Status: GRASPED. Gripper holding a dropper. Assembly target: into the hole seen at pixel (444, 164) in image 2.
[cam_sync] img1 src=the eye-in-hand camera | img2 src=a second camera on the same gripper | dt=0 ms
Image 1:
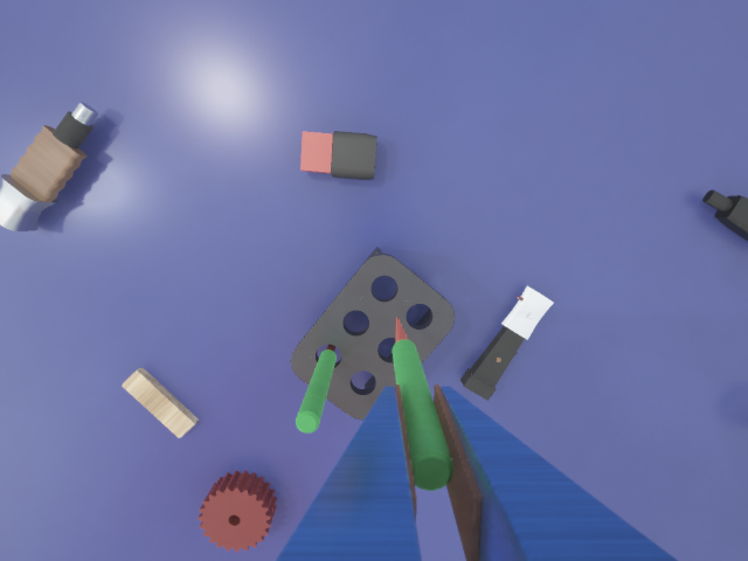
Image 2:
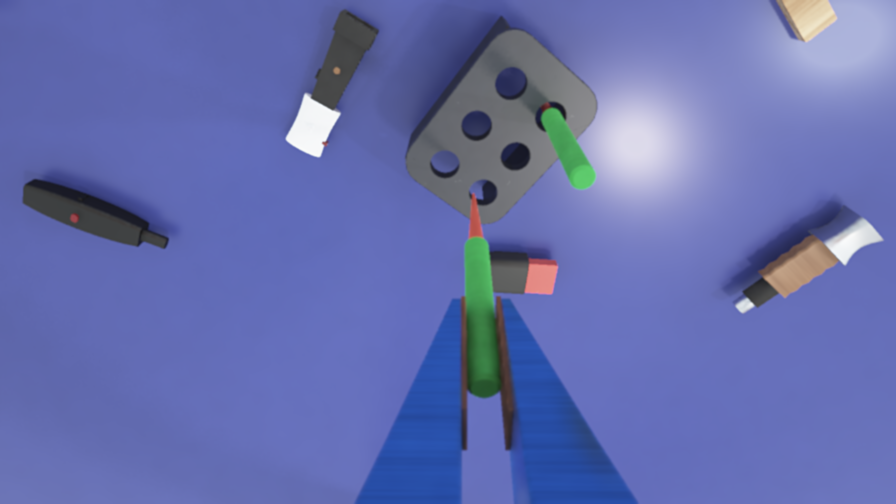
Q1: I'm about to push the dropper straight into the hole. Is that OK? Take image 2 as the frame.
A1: Not yet. Shift the dropper 1.25 cm left and 0.46 cm closer to the camera. Then slide it straight in.
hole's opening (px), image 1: (419, 316)
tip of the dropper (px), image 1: (397, 318)
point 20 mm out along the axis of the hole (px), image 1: (424, 327)
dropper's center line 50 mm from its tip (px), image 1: (406, 358)
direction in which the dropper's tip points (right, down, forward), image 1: [0.00, -0.16, 0.99]
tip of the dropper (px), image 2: (473, 194)
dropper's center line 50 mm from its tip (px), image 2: (477, 257)
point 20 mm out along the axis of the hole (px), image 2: (443, 182)
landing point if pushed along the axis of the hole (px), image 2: (472, 174)
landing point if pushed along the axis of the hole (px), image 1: (394, 307)
